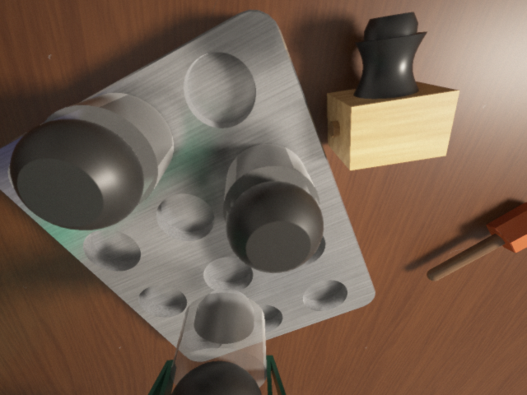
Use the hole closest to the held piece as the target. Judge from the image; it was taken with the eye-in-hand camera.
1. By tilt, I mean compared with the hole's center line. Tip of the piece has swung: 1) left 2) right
2
